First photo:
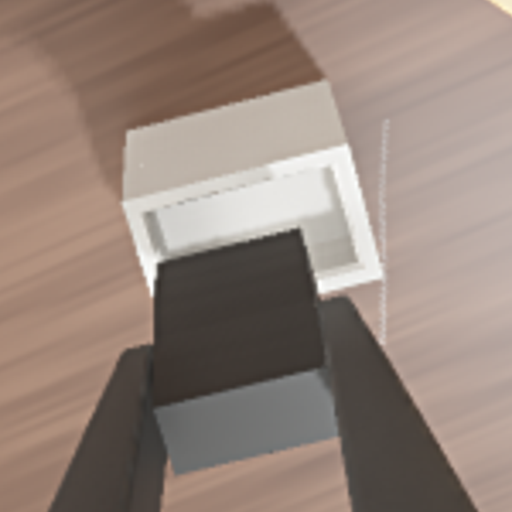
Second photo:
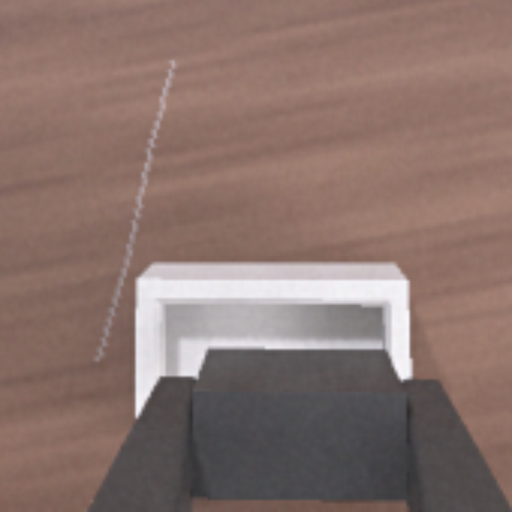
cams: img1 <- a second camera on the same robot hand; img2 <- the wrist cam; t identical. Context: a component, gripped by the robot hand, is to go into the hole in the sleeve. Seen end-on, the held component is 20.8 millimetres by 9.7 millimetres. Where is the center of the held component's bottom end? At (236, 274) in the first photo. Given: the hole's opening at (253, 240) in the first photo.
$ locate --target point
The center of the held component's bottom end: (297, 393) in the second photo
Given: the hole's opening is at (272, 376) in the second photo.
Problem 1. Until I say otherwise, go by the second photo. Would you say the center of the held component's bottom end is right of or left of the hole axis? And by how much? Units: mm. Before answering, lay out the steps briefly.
Leading end at (297, 393), hole at (272, 376)
Gap along the axis ≈ 7.7 mm
Pushed straight in, it lands at (297, 381)
Its miss has a component of 24.6 px right
Scale that way ≈ 8.27 px/mm
Offset = 24.6 / 8.27 = 3.0 mm
So: 3.0 mm right
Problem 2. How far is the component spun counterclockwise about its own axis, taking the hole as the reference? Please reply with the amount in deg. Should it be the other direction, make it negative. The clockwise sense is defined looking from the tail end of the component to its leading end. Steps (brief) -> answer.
Across its leading end, its midline runs from (207, 392) to (387, 394)
Matched to the hole, that would run from (207, 392) to (387, 394)
So it's rolled about 0°
So: 0
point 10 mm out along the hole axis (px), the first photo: (259, 282)
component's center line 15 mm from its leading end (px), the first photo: (243, 347)
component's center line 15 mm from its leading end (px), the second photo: (298, 419)
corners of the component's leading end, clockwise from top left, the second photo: (207, 348), (386, 349), (388, 439), (207, 437)
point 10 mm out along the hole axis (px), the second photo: (271, 392)
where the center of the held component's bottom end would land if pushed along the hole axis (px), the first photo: (233, 242)
